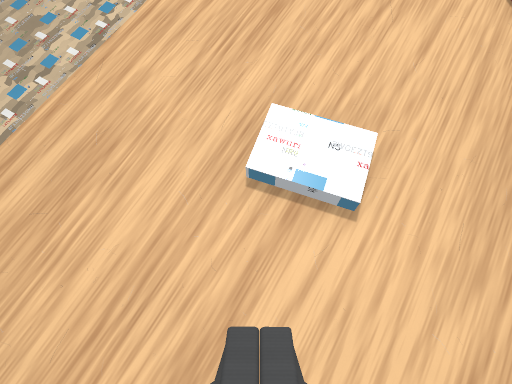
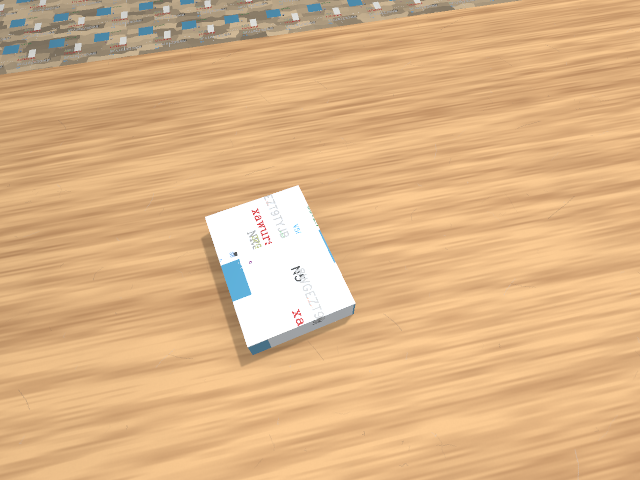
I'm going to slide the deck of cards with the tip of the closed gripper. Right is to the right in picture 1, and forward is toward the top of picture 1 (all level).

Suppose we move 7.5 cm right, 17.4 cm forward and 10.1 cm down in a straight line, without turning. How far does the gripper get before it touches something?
All the way
